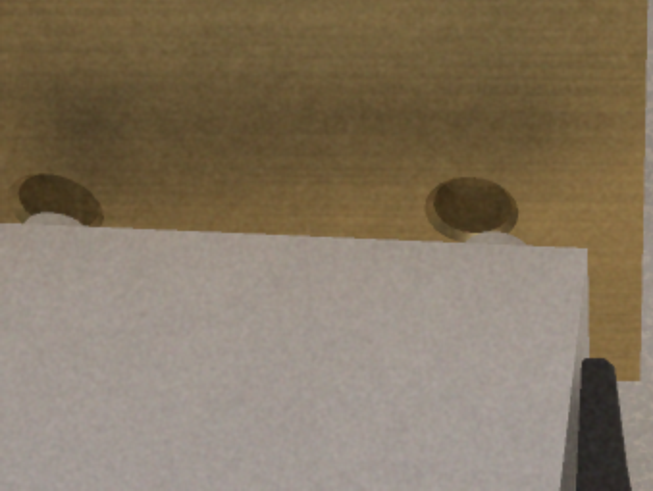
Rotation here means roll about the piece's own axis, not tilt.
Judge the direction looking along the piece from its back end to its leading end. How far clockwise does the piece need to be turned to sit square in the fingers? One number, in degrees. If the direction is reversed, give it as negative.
-0.1
